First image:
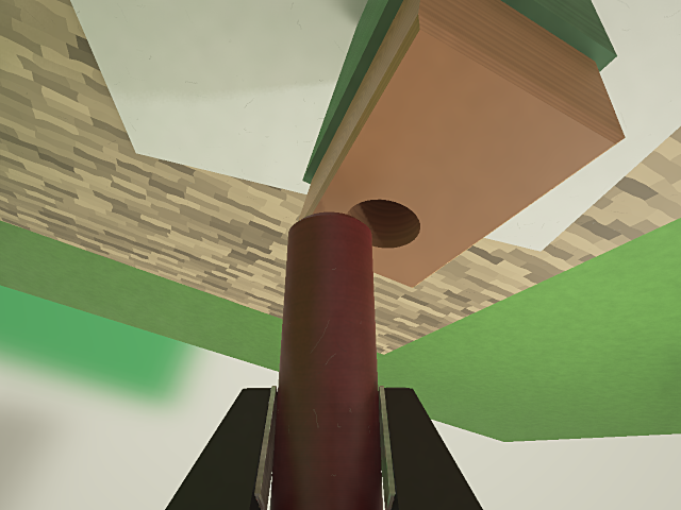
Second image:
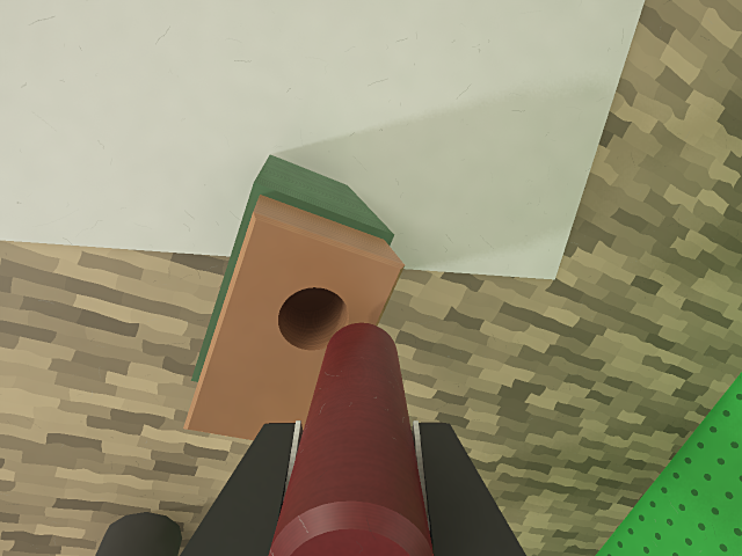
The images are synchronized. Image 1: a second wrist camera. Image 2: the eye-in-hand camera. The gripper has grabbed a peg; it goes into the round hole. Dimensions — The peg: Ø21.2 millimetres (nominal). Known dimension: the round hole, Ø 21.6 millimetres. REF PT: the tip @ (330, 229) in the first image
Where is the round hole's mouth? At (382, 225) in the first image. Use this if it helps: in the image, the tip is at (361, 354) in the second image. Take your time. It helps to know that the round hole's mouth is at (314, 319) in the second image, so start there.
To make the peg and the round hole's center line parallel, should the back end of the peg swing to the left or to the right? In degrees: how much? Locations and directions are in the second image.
9° right

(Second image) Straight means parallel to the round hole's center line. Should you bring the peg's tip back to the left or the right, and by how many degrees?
The left, 9°

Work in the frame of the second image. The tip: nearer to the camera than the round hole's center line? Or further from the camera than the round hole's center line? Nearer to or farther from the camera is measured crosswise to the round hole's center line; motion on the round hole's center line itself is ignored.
Further

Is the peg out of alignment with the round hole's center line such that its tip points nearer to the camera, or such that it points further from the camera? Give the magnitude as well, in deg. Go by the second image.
11° further

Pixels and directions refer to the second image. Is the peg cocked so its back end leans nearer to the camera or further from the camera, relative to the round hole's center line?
Nearer
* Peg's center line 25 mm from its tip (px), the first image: (329, 325)
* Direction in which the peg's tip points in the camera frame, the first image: [0.00, -0.91, 0.42]
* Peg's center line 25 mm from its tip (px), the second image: (359, 397)
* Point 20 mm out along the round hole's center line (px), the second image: (318, 355)
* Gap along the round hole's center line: 10 mm
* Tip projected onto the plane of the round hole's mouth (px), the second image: (356, 337)
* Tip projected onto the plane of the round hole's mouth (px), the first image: (337, 201)
